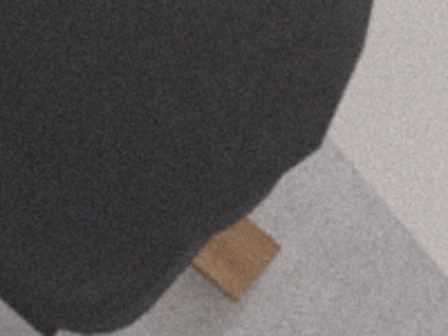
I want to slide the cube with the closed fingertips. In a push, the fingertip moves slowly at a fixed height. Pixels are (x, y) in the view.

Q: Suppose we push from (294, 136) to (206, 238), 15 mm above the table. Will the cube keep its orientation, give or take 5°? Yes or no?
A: No
